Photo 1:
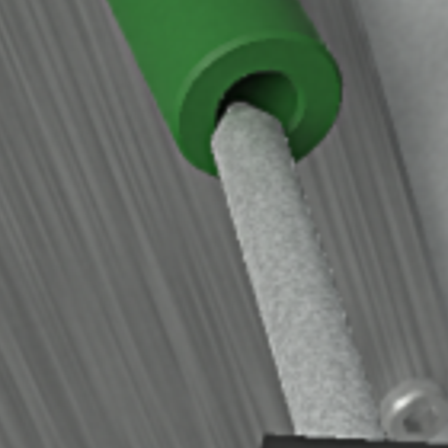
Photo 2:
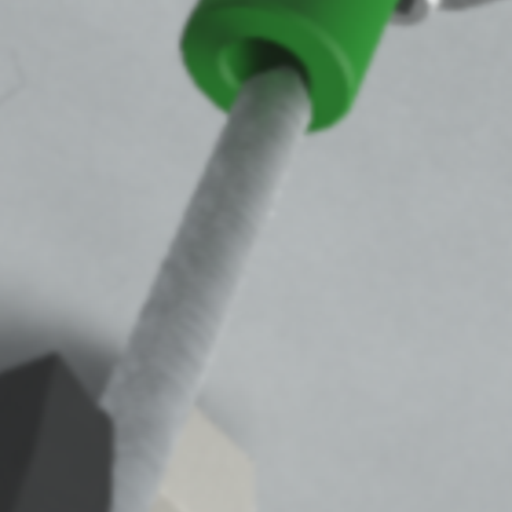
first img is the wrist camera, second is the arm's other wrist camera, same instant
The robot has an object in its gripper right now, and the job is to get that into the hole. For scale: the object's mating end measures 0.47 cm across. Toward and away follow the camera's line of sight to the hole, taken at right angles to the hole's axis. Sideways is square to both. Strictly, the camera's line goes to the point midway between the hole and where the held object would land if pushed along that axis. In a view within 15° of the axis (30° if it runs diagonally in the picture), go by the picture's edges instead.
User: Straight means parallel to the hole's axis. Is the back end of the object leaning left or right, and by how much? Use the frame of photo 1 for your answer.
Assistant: Left, 7°
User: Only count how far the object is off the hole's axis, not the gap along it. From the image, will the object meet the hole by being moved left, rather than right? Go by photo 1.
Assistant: No
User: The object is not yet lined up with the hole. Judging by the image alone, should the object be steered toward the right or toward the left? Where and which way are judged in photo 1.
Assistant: Toward the right
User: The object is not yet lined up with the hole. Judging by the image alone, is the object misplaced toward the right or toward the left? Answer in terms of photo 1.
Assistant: Toward the left
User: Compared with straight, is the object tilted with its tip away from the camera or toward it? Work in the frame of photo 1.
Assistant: It's tilted with its tip toward the camera.
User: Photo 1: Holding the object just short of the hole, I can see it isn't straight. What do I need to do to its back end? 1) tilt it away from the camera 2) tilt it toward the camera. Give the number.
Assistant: 2
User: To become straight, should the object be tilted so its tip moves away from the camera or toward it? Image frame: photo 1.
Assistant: It should be tilted so its tip moves away from the camera.
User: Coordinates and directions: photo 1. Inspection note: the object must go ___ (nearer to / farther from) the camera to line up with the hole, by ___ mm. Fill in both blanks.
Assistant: Farther from, 0.9 mm
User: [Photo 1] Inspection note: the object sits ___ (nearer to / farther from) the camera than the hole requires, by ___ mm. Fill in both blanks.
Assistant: Nearer to, 0.9 mm
